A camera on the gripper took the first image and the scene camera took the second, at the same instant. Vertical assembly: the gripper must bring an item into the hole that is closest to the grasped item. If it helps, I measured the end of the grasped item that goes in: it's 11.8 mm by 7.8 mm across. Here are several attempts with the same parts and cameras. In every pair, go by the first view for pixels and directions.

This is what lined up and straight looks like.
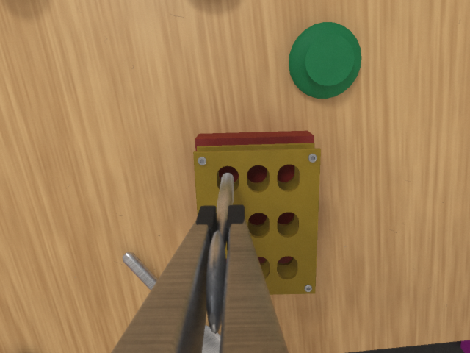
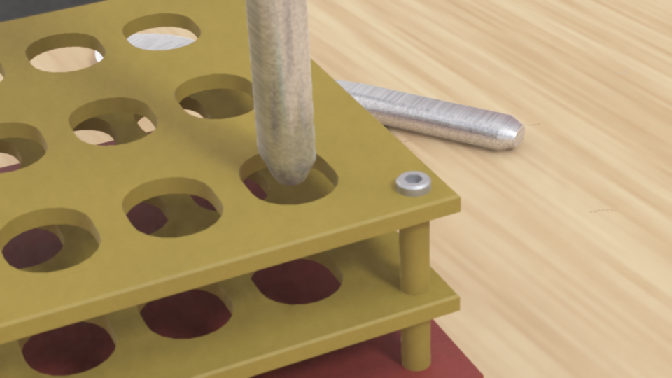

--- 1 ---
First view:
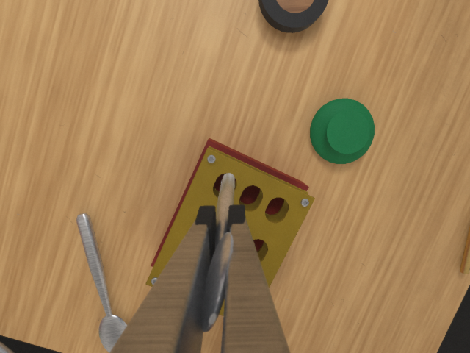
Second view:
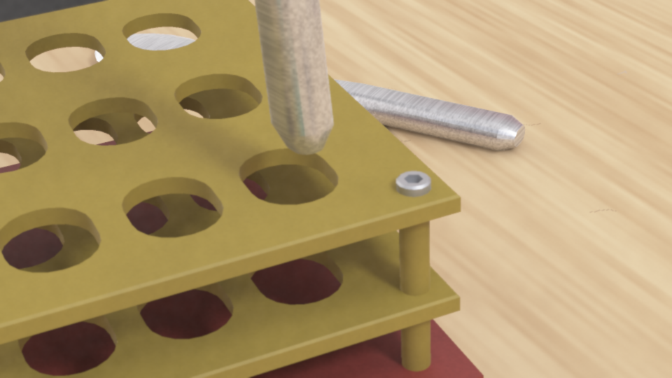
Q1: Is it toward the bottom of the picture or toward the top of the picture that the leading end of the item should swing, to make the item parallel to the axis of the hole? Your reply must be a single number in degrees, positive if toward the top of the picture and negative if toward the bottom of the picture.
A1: -7
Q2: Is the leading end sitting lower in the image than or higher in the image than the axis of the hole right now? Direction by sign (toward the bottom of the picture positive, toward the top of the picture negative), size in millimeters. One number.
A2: -6.0
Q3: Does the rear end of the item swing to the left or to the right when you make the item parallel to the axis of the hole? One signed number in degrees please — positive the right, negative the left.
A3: 2
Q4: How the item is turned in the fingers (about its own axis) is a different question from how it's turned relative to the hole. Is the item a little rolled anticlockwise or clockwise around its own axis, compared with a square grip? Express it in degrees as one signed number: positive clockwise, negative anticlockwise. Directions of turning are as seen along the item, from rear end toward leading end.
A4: 21
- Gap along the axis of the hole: 8.3 mm

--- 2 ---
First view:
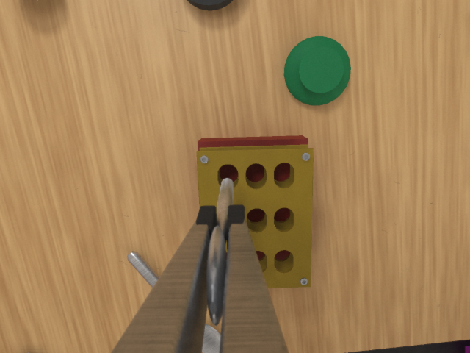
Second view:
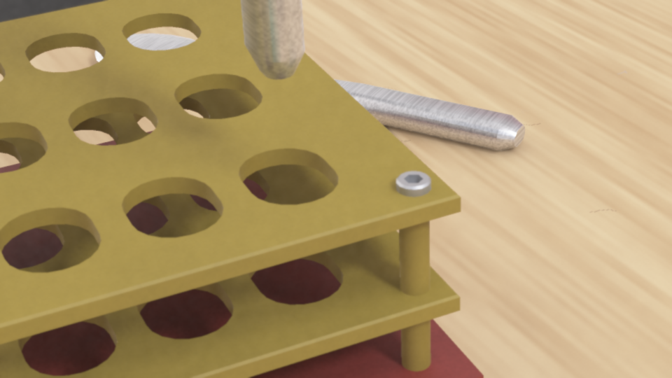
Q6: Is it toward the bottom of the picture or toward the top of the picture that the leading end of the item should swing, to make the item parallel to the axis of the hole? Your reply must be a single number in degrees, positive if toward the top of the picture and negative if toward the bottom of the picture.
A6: 0
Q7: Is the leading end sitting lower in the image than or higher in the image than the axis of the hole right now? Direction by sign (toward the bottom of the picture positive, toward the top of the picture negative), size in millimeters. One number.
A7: 1.5
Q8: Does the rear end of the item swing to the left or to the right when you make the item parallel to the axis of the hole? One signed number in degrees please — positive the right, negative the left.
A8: 0
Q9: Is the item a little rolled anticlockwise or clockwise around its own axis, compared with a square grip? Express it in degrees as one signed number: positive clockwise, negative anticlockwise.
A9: 0
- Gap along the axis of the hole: 18.4 mm
